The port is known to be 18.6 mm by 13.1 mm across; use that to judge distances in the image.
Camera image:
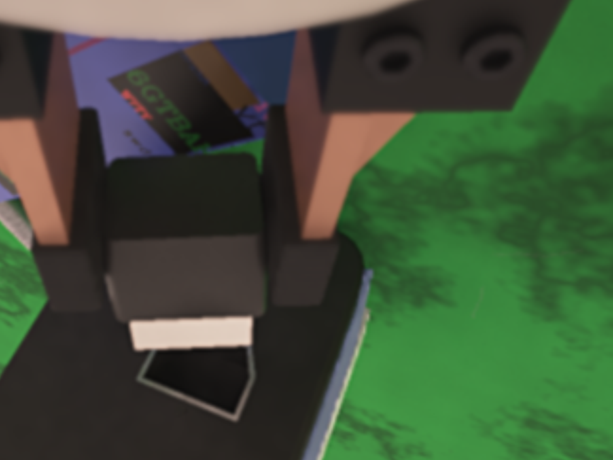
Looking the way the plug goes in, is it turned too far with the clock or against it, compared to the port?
Against it
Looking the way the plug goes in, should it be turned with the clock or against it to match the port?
With it
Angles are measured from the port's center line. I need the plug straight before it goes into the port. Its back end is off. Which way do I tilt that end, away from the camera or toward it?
Toward the camera.
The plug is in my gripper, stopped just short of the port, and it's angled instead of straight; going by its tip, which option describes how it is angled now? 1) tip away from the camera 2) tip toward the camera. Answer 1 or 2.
2
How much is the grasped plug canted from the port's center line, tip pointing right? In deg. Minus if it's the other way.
-3
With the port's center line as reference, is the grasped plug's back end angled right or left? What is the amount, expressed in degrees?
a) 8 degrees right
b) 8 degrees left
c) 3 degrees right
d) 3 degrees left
c
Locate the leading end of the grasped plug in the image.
(192, 313)
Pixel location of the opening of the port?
(201, 365)
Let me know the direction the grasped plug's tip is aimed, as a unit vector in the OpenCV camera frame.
[0.03, 0.67, 0.74]
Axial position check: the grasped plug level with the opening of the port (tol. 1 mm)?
No
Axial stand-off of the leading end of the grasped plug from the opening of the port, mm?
21.0 mm
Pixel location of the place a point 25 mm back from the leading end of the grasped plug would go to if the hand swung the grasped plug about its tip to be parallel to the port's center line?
(176, 228)
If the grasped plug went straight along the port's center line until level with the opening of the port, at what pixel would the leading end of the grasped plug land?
(201, 365)
